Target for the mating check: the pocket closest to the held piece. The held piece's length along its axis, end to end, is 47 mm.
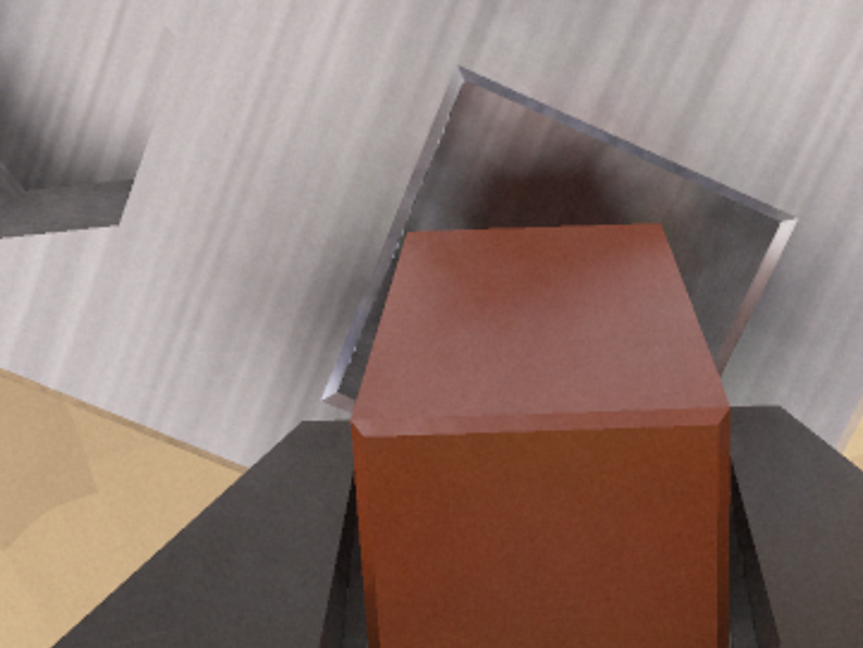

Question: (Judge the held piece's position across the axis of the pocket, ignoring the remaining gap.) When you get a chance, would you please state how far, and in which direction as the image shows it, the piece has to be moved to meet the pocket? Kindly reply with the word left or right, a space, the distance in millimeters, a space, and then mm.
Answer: right 1.3 mm
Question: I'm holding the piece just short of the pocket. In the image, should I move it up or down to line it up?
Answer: up
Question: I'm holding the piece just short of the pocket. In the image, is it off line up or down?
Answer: down
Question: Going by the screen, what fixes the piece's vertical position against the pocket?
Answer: Bring it higher
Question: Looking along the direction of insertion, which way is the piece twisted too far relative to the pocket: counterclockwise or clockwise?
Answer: counterclockwise
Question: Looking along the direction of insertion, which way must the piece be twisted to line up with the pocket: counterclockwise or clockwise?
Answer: clockwise
